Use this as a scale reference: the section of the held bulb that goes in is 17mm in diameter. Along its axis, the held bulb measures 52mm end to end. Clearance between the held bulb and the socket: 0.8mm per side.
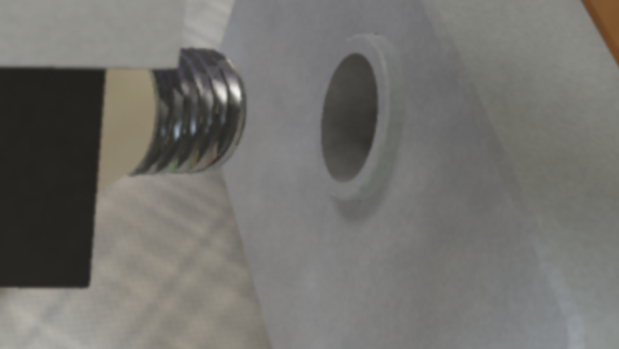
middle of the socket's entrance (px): (347, 119)
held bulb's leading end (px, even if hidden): (207, 112)
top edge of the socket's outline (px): (354, 53)
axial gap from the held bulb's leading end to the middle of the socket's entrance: 23.9 mm
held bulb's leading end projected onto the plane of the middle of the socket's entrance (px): (364, 113)
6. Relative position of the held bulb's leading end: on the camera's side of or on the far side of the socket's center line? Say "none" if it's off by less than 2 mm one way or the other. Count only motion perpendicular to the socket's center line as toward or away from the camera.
camera's side
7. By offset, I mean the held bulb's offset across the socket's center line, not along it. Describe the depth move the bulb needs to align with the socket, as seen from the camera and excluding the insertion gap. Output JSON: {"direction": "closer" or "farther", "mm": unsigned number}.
{"direction": "farther", "mm": 5.0}
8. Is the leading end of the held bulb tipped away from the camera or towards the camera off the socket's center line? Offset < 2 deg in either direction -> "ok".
away
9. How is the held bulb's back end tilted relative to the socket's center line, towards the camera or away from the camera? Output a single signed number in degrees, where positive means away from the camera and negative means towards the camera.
-24.5
